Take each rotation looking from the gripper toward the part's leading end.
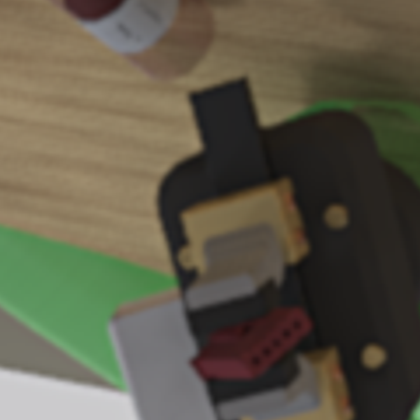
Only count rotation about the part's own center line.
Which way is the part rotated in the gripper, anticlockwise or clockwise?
clockwise
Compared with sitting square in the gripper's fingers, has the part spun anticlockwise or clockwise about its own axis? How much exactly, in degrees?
20.0° clockwise
